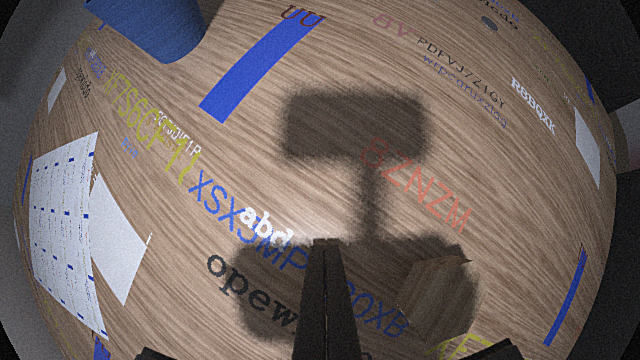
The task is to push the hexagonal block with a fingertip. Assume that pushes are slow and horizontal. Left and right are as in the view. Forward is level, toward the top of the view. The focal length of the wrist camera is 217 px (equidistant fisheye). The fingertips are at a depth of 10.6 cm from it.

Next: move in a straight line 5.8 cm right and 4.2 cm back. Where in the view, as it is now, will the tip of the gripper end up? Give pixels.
[425, 312]

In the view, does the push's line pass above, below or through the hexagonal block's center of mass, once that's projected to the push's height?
Below it

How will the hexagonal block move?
It slides, and turns counterclockwise by about 45° (seen from above).

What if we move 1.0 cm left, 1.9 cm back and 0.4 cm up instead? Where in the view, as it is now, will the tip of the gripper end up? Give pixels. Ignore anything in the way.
[303, 286]
